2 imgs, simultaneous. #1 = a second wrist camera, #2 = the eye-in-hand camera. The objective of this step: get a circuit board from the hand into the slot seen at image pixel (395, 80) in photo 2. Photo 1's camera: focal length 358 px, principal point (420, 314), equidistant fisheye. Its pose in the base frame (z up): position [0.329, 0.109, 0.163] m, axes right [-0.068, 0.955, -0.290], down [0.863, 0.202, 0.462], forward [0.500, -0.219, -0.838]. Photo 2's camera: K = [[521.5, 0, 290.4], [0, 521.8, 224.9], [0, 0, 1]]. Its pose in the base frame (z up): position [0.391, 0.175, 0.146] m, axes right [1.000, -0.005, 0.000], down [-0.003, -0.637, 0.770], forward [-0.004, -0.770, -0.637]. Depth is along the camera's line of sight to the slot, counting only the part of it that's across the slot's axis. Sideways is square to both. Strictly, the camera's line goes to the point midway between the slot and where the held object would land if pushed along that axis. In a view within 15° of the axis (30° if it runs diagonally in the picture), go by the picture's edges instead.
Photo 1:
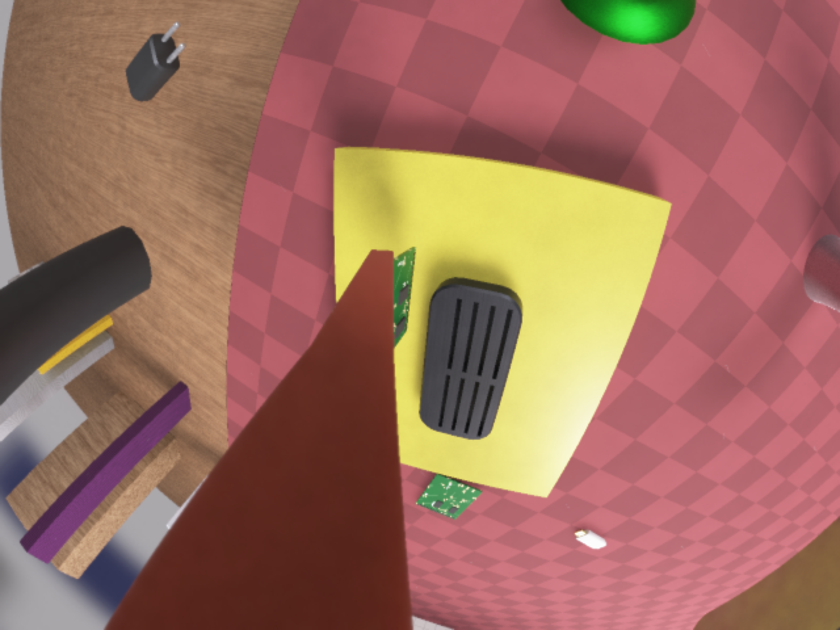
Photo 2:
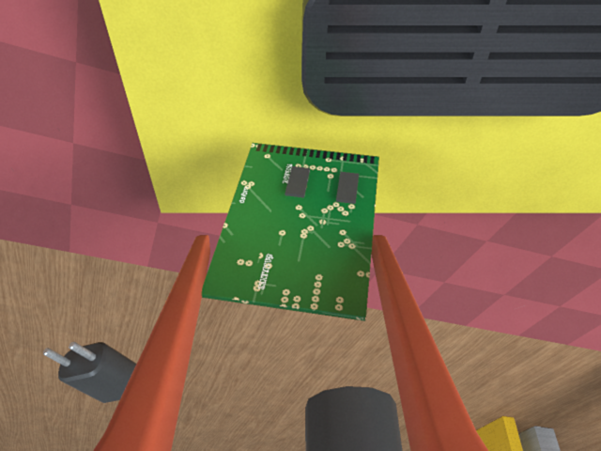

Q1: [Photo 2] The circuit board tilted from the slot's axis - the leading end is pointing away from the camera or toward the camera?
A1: away
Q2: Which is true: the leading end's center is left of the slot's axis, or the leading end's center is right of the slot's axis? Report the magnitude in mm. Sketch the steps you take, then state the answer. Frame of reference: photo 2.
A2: Leading end at (315, 151), slot at (395, 80)
Gap along the axis ≈ 5.1 mm
Pushed straight in, it lands at (314, 139)
Its miss has a component of 87.0 px left
Scale that way ≈ 3.46 px/mm
Offset = 87.0 / 3.46 = 25.1 mm
Final answer: left, 25.1 mm
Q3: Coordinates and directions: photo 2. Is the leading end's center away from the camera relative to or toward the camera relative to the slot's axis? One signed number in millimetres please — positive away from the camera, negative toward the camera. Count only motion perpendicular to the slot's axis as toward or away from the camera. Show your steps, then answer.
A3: Photo 2: leading end at (315, 151), slot at (395, 80)
Photo 1: leading end at (409, 290), slot at (454, 336)
Let g be the gap along the axis, d the offset away from photo 2's camera, and s the offset to the right in photo 2
s ≈ -25.1 mm
In photo 2 it looks 13.8 mm out along the axis: 0.59 g + 0.8 d + 0.11 s = 13.8
In photo 1 it looks -25.3 mm across the axis (right is positive): -0.93 d + 0.38 s = -25.3
Solving: g = 5.1 mm, d = 16.9 mm
Final answer: +16.9
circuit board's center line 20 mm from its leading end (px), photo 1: (396, 303)
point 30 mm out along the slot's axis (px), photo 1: (438, 374)
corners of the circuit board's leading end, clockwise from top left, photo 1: (412, 246), (416, 247), (407, 330), (403, 330)
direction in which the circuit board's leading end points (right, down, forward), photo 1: [0.22, -0.32, 0.92]
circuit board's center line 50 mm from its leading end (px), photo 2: (286, 283)
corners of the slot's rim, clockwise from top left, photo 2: (324, 76), (467, 76), (465, 83), (324, 83)
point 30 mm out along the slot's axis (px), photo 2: (411, 154)
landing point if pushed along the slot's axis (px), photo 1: (413, 285)
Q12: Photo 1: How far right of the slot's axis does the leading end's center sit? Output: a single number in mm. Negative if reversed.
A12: -27.6
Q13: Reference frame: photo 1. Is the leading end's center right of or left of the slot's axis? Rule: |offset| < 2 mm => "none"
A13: left
